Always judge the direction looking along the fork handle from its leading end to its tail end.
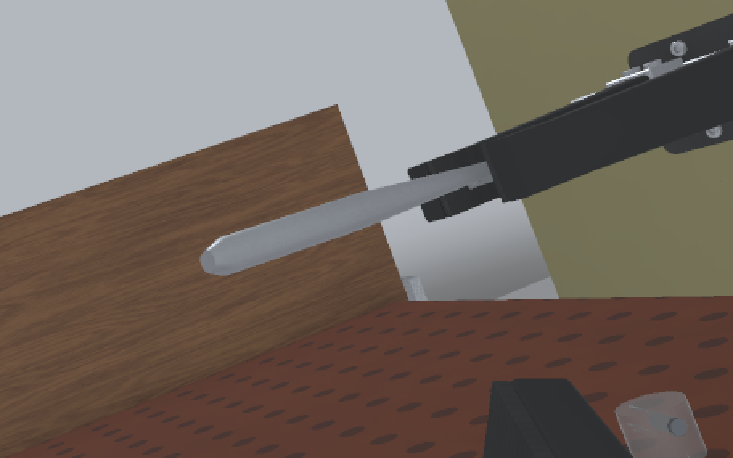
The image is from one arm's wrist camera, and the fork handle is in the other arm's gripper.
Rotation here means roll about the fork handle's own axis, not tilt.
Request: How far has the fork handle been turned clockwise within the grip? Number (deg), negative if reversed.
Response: -17
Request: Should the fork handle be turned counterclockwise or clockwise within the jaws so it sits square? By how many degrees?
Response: clockwise, 17°
